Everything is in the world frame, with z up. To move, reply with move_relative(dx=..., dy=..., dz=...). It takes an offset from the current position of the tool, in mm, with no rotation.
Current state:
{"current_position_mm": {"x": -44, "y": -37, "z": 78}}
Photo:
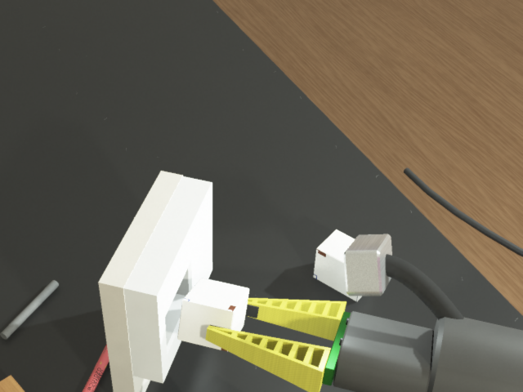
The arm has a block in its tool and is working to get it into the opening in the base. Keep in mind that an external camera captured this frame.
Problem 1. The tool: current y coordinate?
-37

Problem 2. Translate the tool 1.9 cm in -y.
move_relative(dx=0, dy=-19, dz=0)
